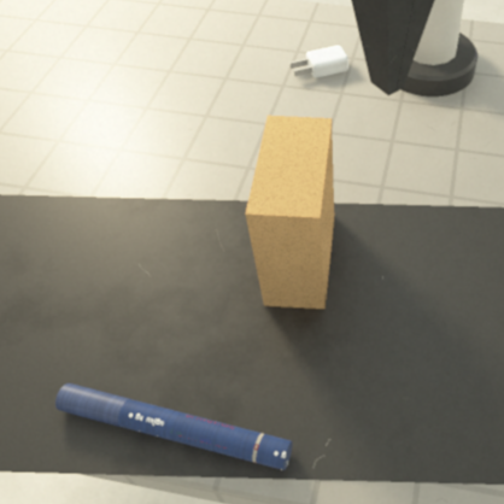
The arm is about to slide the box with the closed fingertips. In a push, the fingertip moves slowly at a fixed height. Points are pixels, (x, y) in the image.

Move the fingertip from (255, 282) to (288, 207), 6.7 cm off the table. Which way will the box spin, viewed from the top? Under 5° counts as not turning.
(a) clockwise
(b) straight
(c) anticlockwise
b
